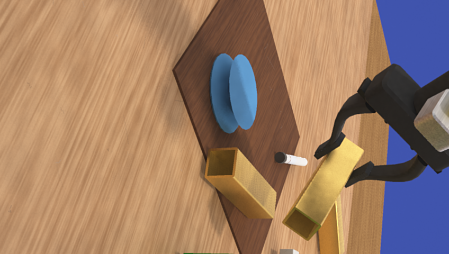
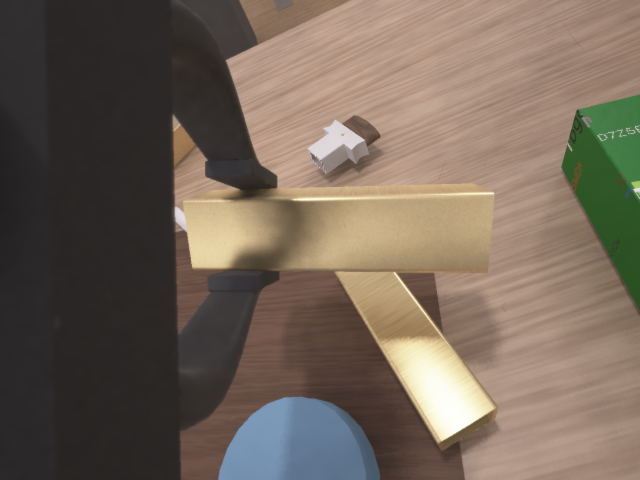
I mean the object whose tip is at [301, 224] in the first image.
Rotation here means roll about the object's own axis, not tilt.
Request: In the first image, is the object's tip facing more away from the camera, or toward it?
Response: Toward

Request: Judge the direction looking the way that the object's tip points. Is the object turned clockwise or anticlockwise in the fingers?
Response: Clockwise

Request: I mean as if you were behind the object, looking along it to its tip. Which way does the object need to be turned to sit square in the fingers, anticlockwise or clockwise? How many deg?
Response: 15° anticlockwise
